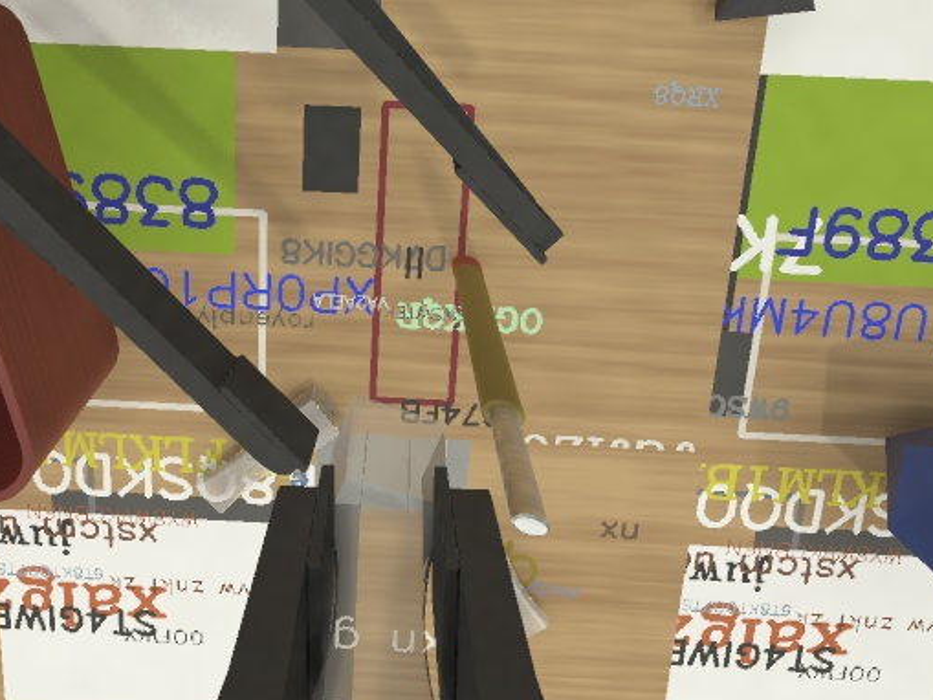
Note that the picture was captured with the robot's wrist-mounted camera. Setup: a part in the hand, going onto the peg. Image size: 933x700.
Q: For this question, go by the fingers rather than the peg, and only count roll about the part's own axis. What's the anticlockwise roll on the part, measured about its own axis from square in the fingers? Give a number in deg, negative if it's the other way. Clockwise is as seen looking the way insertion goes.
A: -18.6

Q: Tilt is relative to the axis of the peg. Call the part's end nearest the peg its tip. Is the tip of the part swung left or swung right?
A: It's swung right.

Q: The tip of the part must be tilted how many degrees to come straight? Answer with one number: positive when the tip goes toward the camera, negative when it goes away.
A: -8.3°

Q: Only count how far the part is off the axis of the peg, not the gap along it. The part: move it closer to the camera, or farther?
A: Farther

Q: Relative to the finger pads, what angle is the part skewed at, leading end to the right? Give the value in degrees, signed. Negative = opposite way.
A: +1.5

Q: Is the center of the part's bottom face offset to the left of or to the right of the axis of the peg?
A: left

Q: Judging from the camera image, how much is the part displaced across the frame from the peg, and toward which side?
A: 19 mm toward the left

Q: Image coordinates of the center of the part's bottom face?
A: [388, 437]

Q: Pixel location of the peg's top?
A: [530, 526]

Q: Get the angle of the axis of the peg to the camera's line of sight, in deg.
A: 33.6

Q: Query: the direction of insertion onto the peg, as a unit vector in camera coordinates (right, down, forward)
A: [0.03, -0.26, 0.96]

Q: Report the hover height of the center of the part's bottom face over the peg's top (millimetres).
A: 2

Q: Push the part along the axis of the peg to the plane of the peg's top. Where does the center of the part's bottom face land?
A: [388, 432]

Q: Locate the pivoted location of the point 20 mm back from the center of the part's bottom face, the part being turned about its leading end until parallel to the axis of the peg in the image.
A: [386, 514]

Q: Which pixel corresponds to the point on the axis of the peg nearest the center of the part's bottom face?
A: [532, 533]
